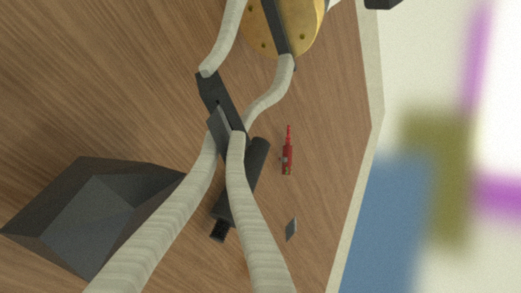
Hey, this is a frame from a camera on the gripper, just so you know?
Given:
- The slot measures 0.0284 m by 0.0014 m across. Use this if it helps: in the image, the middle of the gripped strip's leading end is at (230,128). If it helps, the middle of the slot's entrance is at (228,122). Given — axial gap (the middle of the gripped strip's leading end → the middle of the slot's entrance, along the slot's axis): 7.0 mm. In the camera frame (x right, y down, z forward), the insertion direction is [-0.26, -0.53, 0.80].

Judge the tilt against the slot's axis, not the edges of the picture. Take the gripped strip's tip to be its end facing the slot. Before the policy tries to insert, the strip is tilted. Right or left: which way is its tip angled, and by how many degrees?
Right, 11.4 degrees

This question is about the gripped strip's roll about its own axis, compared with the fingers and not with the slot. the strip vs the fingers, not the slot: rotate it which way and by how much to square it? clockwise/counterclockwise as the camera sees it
clockwise, 22.9°

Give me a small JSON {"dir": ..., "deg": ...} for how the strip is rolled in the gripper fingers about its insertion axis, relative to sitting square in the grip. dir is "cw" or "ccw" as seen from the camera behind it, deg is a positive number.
{"dir": "ccw", "deg": 22.9}

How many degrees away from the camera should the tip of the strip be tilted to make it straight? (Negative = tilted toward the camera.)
-18.3°

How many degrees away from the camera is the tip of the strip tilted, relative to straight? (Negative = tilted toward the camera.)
18.3°

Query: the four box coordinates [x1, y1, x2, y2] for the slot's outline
[215, 99, 239, 142]

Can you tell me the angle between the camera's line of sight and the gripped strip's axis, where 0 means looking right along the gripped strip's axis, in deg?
17.0

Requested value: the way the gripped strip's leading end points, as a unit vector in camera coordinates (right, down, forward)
[0.01, -0.33, 0.95]

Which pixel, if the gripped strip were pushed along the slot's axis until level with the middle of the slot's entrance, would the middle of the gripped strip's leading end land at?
(227,122)
